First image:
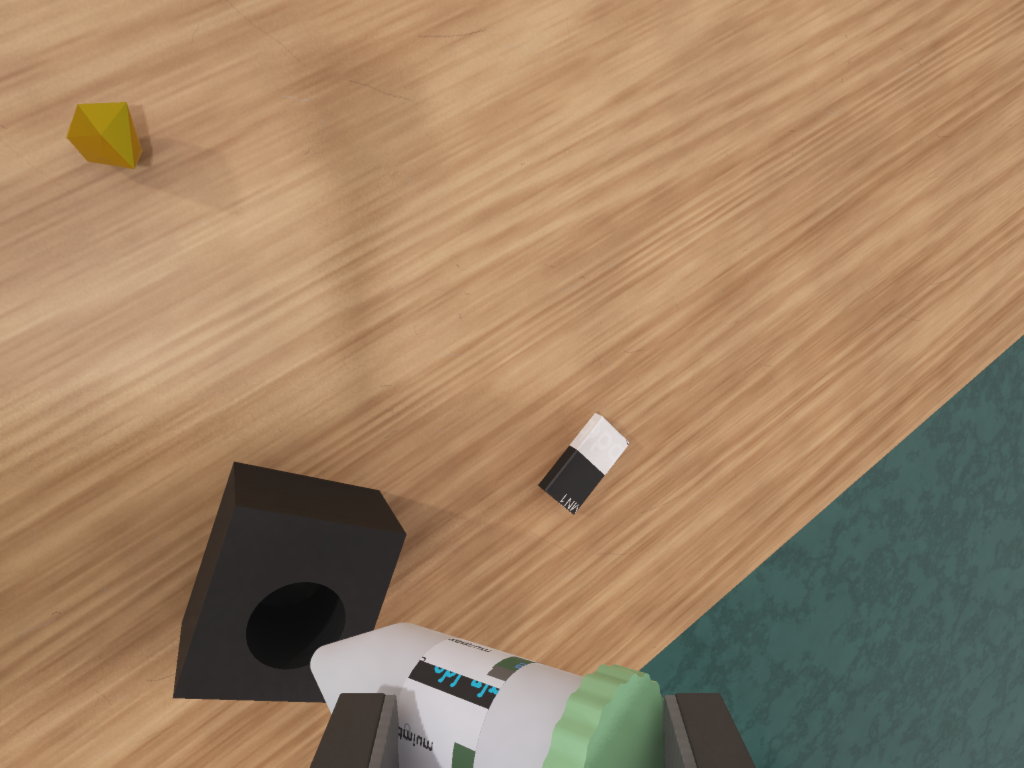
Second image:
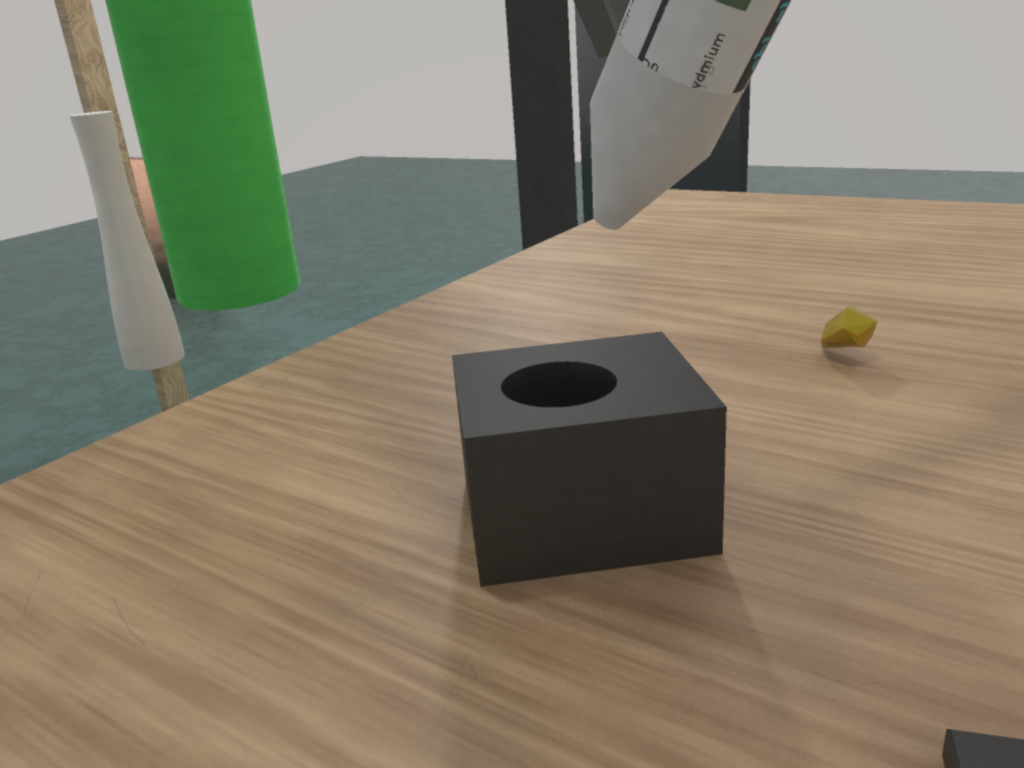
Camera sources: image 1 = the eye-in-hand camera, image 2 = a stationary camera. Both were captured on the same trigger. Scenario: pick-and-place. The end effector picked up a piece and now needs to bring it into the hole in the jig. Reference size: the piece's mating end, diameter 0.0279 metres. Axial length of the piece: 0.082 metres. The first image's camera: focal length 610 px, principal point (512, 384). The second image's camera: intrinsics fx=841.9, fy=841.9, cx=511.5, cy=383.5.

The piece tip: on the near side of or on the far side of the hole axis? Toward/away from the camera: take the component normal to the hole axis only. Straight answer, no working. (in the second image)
Far side
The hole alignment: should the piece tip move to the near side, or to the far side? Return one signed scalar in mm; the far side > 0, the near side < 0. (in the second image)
-4.5
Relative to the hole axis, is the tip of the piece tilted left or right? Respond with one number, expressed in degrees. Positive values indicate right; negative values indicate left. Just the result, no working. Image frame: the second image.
-23
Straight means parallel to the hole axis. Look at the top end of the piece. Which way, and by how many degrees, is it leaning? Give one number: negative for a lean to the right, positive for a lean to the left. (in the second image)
-23°
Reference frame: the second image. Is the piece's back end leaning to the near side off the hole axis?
Yes
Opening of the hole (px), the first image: (297, 626)
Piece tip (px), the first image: (322, 660)
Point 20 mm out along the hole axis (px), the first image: (304, 666)
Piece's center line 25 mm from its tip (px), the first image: (391, 688)
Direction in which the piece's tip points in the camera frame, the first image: [-0.79, 0.02, 0.61]
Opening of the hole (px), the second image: (558, 383)
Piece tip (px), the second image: (607, 220)
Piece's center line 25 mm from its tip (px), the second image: (651, 125)
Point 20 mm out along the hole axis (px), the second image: (554, 305)
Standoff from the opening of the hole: 38.6 mm
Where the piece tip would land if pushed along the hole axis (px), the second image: (612, 373)
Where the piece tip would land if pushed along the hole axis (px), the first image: (304, 582)
